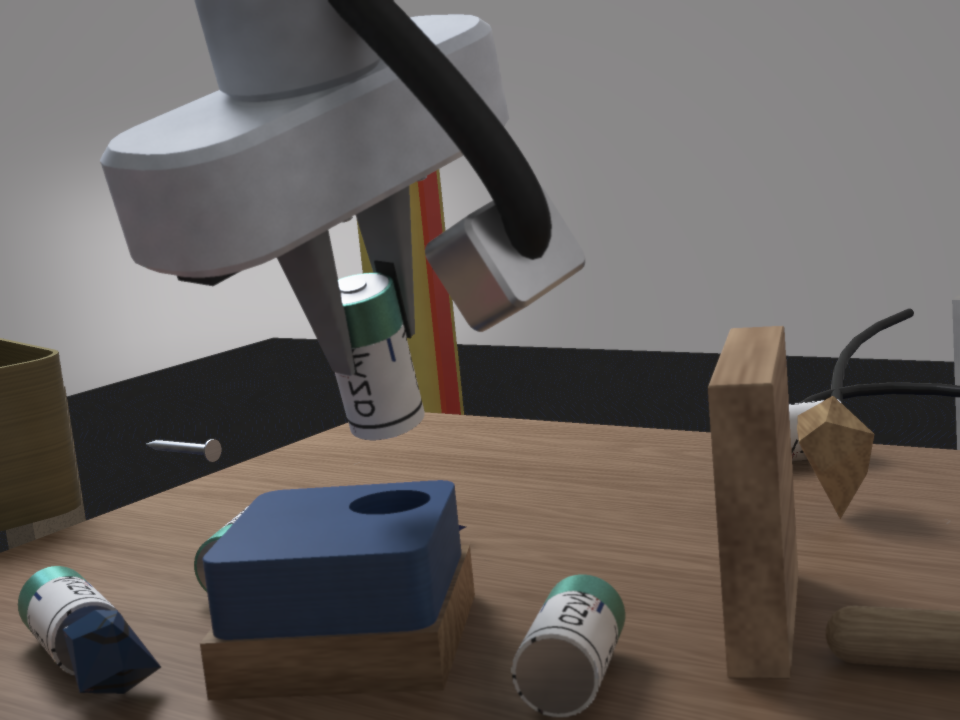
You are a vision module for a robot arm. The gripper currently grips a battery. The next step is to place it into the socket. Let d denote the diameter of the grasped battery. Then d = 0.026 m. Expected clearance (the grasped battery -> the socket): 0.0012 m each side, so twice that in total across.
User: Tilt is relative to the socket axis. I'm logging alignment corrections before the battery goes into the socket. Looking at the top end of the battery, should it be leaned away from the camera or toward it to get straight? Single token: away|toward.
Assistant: away

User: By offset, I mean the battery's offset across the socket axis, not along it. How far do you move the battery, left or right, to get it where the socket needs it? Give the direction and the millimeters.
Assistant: 2 mm left

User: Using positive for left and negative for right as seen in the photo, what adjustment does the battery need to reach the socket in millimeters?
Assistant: +2 mm

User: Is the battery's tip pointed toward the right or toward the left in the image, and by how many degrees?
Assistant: Toward the right, 7°

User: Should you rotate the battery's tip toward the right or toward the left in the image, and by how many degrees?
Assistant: Toward the left, 7°
